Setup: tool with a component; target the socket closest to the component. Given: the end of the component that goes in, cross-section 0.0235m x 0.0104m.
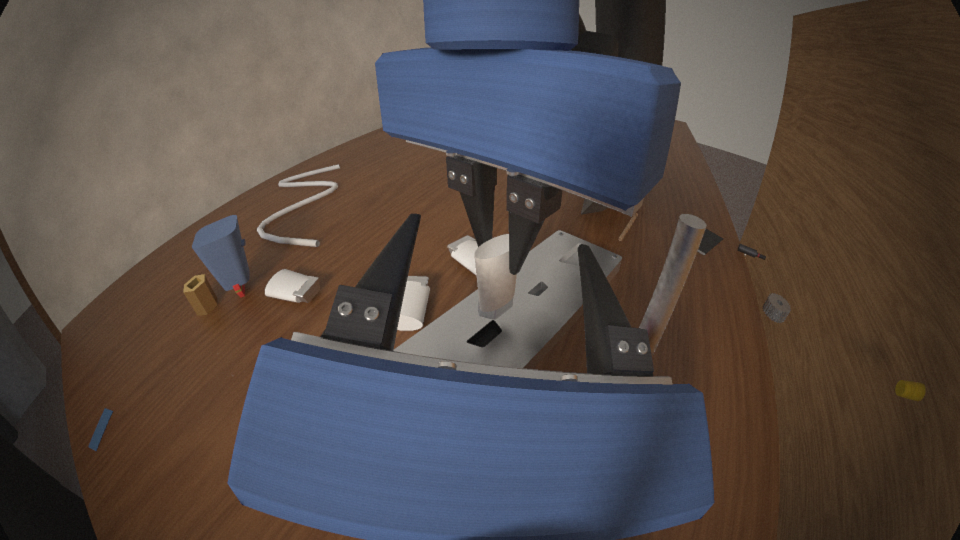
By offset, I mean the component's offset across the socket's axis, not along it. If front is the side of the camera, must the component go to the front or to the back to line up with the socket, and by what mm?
To the front, 8.5 mm.

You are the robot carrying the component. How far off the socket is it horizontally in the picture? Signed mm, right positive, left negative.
+6.6 mm

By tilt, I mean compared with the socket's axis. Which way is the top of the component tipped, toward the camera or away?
away
